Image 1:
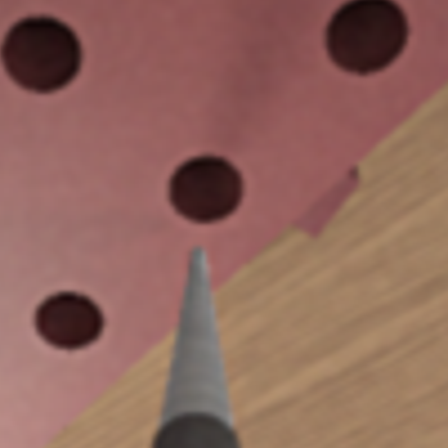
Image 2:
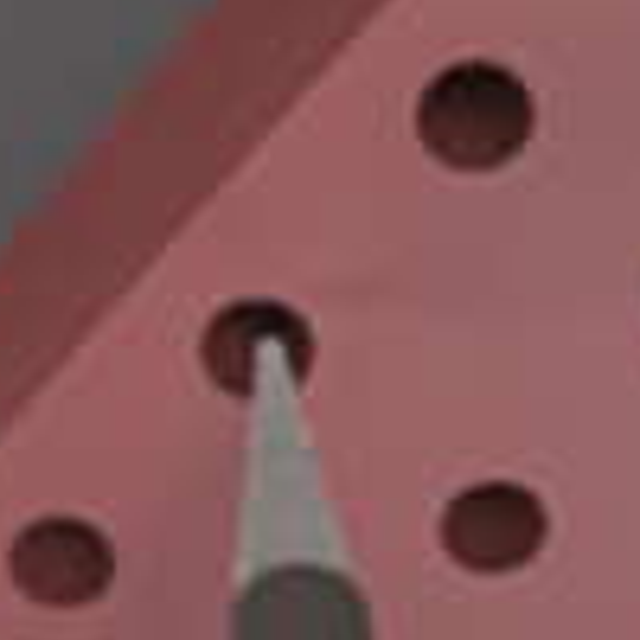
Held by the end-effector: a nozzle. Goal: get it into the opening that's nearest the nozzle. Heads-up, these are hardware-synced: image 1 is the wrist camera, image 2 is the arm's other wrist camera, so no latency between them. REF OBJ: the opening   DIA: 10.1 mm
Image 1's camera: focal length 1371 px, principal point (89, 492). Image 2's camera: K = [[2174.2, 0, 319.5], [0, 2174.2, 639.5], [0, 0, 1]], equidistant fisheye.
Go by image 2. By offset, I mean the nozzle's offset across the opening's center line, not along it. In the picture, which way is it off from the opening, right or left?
right
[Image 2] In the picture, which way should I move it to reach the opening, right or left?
left
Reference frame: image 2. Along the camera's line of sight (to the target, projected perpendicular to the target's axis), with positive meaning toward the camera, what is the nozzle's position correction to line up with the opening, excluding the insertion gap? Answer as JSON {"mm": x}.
{"mm": -4.2}
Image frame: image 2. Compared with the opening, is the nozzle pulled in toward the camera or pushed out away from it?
Pulled in
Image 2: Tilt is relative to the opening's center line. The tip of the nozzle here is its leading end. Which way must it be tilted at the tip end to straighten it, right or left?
right
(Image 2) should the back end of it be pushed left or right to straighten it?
left
